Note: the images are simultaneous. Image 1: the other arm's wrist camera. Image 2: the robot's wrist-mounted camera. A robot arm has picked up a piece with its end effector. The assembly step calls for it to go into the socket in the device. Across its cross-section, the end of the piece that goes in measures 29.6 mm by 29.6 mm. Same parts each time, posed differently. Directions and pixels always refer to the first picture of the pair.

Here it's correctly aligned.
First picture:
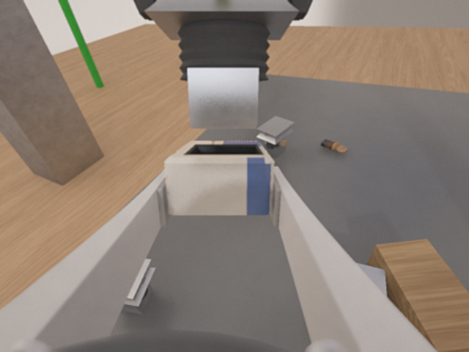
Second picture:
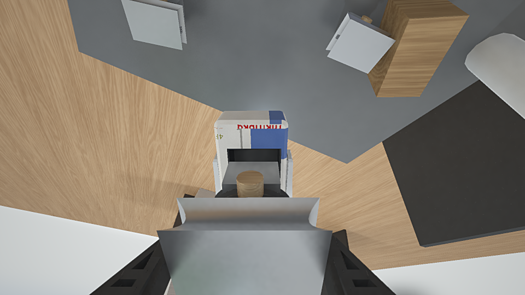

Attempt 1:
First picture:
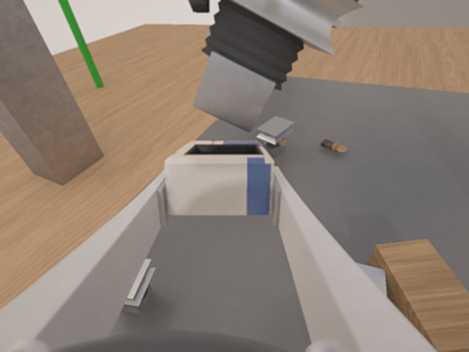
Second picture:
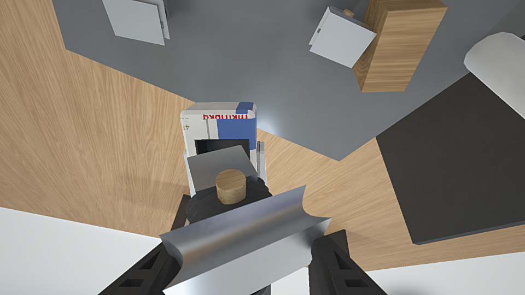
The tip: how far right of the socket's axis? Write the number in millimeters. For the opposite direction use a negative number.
-0.2
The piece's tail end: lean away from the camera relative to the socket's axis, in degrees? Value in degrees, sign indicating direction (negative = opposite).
-18
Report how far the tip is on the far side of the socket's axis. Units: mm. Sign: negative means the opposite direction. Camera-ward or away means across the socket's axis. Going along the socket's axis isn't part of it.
6.3
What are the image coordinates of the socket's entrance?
(225, 148)
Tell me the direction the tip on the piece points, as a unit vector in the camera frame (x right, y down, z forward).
[-0.41, 0.78, 0.47]

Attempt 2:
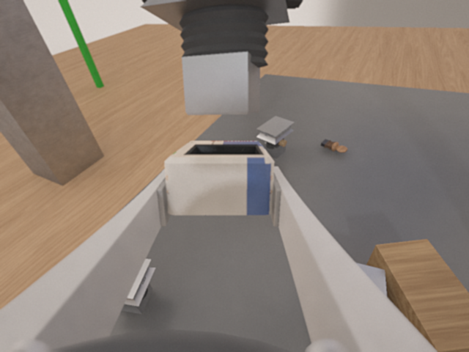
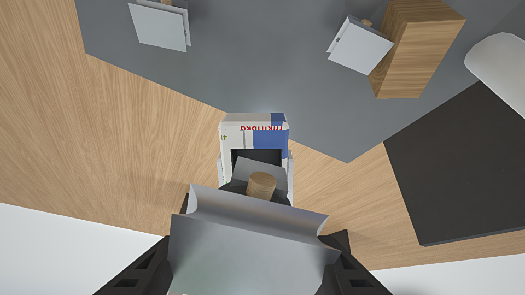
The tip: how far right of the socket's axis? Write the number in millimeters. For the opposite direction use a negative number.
0.4
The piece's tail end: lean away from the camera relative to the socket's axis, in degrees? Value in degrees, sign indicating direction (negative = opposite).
0
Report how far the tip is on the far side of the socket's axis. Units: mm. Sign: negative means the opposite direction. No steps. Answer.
3.3
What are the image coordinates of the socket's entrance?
(225, 148)
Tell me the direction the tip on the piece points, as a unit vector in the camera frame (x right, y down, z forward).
[0.02, 0.97, 0.26]
